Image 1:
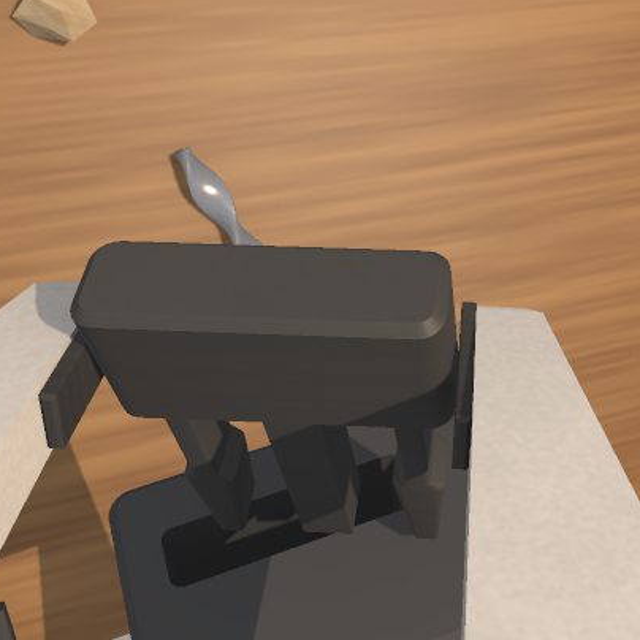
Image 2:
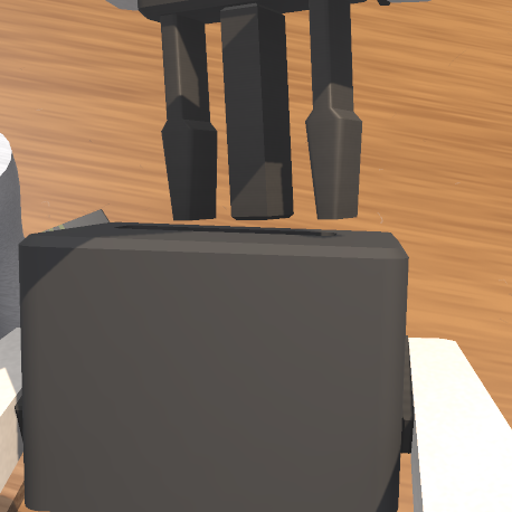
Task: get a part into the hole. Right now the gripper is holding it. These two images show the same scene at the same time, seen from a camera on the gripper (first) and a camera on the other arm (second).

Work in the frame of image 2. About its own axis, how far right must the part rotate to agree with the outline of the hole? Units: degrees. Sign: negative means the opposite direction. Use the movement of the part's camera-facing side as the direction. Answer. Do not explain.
26
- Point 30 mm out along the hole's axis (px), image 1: [258, 379]
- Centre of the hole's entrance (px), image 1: [291, 517]
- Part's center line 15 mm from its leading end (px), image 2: [257, 106]
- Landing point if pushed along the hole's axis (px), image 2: [263, 232]
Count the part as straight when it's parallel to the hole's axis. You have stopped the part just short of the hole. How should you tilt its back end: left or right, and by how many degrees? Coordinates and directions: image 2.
Right, 4°
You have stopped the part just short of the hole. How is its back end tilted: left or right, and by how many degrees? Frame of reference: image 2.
Left, 4°
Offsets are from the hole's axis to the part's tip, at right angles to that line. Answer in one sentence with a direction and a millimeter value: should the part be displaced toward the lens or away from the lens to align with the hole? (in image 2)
It should be displaced 2.4 mm away from the lens.
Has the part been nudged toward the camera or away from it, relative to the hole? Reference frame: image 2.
Toward it
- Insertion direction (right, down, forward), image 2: [-0.04, 0.99, 0.13]
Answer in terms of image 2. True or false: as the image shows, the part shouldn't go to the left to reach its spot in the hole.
False
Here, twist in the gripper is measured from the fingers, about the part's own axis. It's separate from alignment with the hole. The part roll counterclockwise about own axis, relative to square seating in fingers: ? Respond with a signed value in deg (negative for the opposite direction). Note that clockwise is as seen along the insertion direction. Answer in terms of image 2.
-2
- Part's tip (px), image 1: [333, 508]
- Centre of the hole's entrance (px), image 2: [228, 230]
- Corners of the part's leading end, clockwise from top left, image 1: [232, 478], [443, 487], [438, 539], [220, 529]
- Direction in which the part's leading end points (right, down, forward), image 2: [0.03, 0.99, 0.13]
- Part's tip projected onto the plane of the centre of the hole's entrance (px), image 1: [334, 515]
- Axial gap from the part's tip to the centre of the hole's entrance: 1.8 mm
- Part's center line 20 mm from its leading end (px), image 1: [306, 424]
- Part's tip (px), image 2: [263, 219]
